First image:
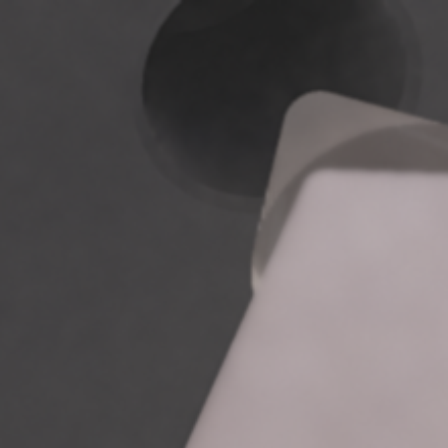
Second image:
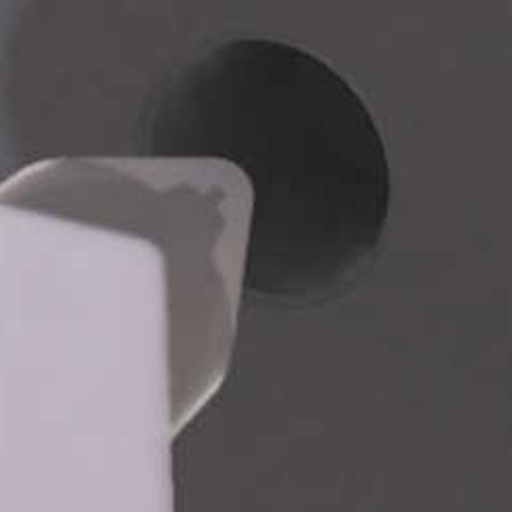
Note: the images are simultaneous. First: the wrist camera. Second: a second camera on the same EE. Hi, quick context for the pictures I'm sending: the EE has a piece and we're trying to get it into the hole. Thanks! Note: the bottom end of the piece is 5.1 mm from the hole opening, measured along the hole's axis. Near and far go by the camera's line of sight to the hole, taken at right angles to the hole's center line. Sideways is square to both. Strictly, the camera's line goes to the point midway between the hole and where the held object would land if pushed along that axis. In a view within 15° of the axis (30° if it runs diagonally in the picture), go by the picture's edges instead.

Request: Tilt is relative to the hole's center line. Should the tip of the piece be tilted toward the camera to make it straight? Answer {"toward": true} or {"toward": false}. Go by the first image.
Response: {"toward": true}

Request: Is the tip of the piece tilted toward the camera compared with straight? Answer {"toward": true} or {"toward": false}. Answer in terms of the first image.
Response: {"toward": false}

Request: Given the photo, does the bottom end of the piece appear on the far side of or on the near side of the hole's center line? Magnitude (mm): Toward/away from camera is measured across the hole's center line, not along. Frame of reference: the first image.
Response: 0.5 mm to the far side

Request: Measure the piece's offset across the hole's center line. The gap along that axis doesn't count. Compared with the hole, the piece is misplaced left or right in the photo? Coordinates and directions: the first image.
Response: Right

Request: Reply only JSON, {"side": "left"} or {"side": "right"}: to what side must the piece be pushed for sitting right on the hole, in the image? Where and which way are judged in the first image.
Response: {"side": "left"}
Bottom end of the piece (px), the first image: (317,121)
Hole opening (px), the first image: (284,90)
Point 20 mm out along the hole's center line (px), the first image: (373,226)
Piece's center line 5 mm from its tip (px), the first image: (336,153)
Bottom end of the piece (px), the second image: (223,190)
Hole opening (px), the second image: (259,177)
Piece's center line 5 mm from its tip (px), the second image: (194,215)
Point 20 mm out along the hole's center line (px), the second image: (139,268)
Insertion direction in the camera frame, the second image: [0.53, -0.50, 0.69]
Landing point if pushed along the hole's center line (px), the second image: (251,169)
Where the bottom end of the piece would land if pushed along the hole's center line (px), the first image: (296,89)

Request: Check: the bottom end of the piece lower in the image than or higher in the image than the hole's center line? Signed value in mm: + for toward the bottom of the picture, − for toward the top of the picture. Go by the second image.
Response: -1.0
